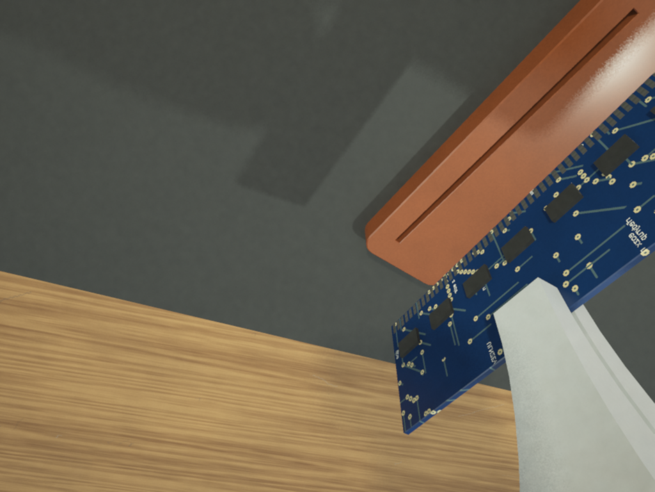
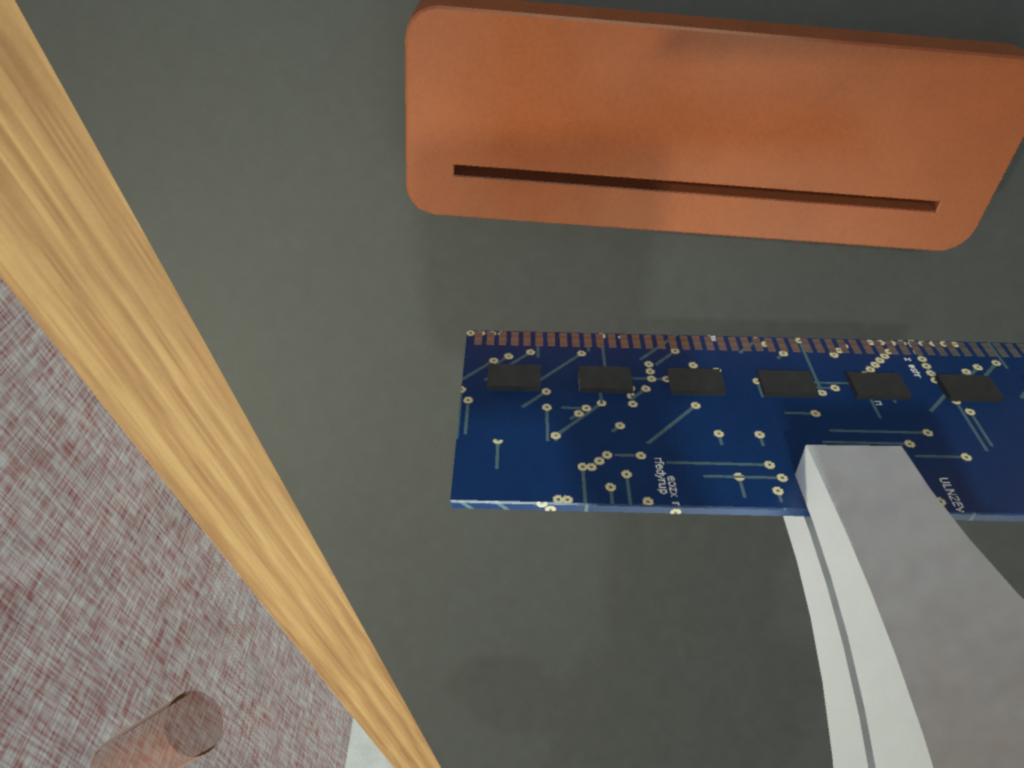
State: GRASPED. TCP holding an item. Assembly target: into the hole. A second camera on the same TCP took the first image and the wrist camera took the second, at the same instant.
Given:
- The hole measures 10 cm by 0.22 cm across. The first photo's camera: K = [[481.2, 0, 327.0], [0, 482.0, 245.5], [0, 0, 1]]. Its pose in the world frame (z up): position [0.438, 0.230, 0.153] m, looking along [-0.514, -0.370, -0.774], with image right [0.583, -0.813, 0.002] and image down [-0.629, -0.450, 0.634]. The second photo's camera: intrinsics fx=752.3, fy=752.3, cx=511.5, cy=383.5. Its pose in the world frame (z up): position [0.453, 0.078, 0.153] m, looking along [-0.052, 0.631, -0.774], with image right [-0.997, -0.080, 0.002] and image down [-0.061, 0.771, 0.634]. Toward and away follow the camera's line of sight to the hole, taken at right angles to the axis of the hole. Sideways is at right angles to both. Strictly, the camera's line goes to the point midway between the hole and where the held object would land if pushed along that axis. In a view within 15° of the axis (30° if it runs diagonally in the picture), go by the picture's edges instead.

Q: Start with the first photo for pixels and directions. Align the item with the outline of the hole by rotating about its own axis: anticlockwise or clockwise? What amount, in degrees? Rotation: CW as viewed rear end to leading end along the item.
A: 4° clockwise
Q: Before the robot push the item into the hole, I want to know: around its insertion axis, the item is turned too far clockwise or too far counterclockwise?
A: Too far counterclockwise
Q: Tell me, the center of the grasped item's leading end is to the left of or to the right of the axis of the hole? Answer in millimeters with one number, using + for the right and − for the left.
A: -6.8
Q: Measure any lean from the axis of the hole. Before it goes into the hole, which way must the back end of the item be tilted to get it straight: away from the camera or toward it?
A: The back end must be tilted 2° away from the camera.
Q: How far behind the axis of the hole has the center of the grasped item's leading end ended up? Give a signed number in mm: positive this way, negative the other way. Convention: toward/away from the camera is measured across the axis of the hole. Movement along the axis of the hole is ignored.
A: -5.7
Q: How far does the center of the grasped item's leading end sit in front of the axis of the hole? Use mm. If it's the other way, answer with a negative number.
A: +5.7
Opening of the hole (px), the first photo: [497, 145]
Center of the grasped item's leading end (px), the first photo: [507, 216]
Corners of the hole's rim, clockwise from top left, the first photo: [398, 237], [627, 15], [631, 20], [403, 239]
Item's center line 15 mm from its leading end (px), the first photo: [525, 252]
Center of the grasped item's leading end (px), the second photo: [763, 340]
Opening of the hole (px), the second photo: [700, 188]
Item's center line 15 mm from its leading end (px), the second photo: [786, 400]
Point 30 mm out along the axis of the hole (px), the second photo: [734, 264]
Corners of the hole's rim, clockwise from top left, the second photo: [464, 165], [931, 201], [926, 211], [464, 176]
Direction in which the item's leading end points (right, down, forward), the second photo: [0.02, -0.66, 0.75]
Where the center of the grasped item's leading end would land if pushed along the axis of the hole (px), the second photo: [712, 224]
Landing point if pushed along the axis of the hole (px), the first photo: [471, 143]
